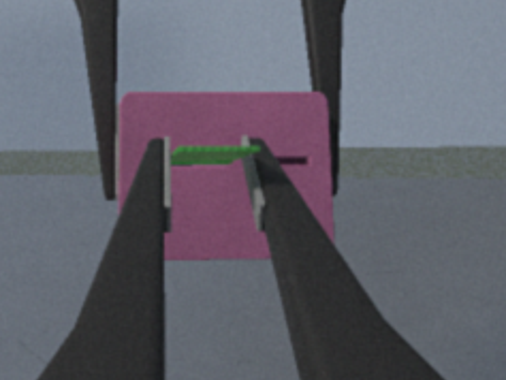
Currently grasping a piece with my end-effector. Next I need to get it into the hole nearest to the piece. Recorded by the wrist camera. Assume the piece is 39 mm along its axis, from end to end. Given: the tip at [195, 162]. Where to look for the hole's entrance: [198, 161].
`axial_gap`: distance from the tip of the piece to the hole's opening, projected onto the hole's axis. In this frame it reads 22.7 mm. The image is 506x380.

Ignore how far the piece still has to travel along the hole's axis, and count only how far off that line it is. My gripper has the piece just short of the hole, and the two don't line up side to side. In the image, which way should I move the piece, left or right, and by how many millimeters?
Right, 2.7 mm

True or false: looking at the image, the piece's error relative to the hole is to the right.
False

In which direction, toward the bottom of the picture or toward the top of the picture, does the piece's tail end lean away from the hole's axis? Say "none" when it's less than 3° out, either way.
none

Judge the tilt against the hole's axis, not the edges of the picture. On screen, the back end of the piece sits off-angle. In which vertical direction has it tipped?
Up

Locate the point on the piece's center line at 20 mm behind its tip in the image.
[205, 156]

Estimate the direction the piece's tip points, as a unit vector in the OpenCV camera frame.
[-0.08, 0.24, 0.97]

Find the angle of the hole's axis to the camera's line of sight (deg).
5

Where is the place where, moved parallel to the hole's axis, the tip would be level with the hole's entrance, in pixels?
[186, 165]

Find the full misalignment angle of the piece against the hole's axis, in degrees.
2
